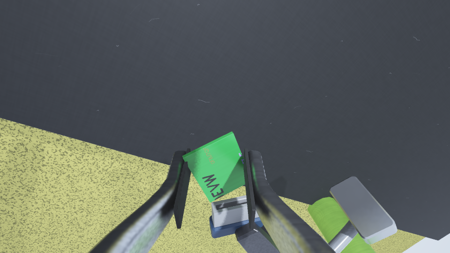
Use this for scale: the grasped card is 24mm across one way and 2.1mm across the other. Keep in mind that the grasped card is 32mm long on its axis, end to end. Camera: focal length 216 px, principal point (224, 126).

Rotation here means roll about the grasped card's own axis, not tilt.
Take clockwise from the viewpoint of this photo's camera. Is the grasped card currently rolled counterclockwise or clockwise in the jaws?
Counterclockwise
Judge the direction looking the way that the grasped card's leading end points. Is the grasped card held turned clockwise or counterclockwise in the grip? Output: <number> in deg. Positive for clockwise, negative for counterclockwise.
-19
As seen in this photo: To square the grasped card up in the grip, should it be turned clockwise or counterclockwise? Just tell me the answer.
Clockwise
